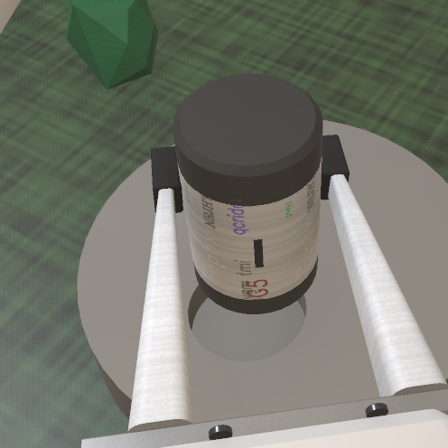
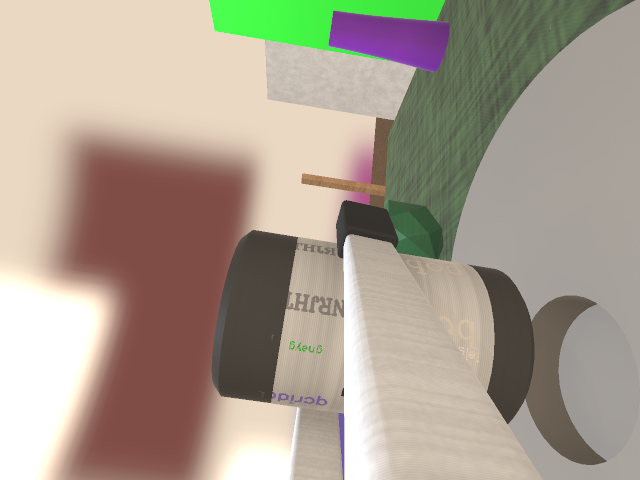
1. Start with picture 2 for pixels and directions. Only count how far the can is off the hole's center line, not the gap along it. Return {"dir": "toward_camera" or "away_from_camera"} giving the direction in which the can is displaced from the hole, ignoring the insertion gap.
{"dir": "toward_camera"}

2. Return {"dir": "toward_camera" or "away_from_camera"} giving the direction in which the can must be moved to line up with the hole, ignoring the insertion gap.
{"dir": "away_from_camera"}

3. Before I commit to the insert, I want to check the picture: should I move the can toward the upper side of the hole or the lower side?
Move it toward the lower side in the picture.

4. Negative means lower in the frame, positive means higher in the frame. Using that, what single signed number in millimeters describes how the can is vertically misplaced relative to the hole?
+4.0 mm
